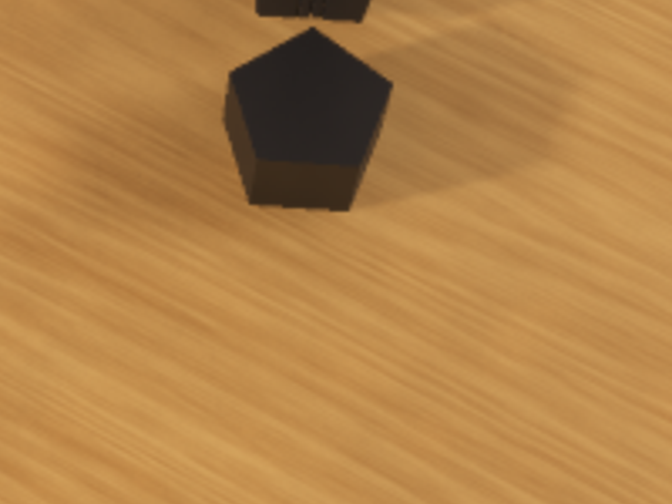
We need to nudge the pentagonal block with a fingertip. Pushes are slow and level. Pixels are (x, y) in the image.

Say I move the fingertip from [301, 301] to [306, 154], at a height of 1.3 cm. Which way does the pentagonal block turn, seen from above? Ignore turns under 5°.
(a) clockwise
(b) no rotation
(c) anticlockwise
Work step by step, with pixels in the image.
In the image, it goes mostly up.
The center of mass is at [305, 124]. Projected to the push's height, it's at [306, 120].
The push's line passes through the center of mass.
Pushing up, through the center of mass, slides it with almost no turn.
Answer: b
